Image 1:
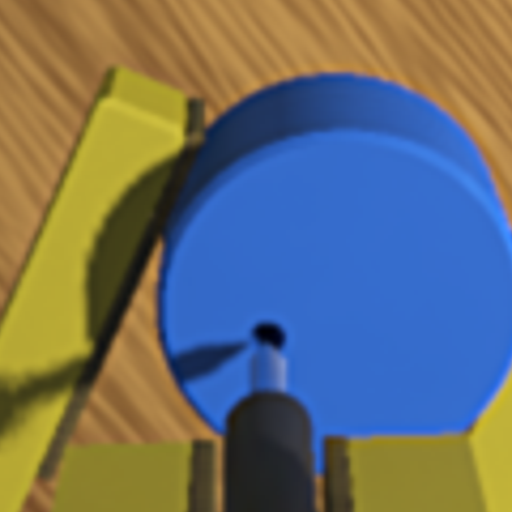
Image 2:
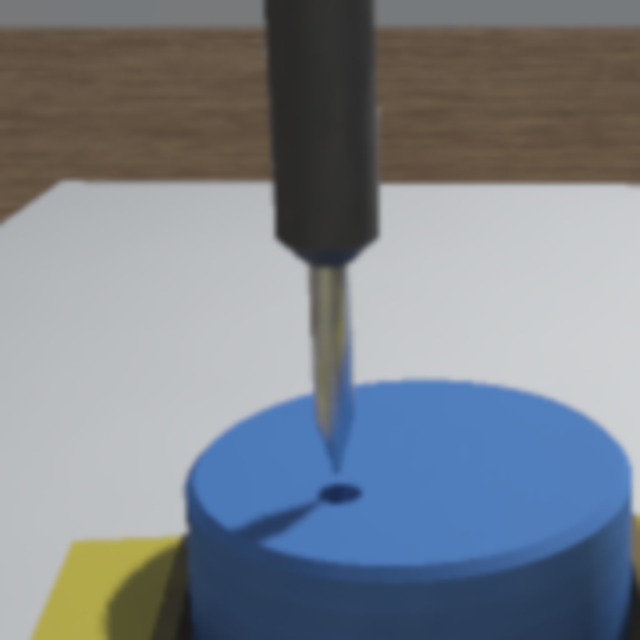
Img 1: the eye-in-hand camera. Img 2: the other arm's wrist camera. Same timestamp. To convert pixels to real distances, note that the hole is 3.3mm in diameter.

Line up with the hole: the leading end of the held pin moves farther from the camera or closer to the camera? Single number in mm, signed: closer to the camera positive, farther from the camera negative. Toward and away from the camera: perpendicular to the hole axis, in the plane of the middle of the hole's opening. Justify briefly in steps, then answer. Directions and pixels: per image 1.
Image 1: tip at (266, 344), hole at (267, 338)
Image 2: tip at (336, 472), hole at (339, 493)
Let g be the gap along the axis, d the offset away from image 1's camera, and s the offset to the right in image 1
s ≈ -0.1 mm
In image 1 it looks 0.5 mm out along the axis: 0.38 g + 0.93 d = 0.5
In image 2 it looks 1.5 mm out along the axis: 0.89 g - 0.41 d + 0.17 s = 1.5
Solving: g = 1.6 mm, d = -0.1 mm
So: -0.1
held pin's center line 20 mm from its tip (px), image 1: (268, 443)
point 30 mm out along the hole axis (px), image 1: (269, 492)
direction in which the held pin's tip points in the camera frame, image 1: [-0.13, -0.33, 0.94]
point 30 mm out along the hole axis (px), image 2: (322, 77)
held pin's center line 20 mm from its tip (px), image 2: (326, 200)
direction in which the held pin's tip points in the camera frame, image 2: [-0.02, 0.95, 0.32]
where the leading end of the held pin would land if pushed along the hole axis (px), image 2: (337, 493)
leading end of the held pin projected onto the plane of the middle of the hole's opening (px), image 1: (266, 337)
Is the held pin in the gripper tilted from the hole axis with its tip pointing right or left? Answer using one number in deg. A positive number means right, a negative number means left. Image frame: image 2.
0
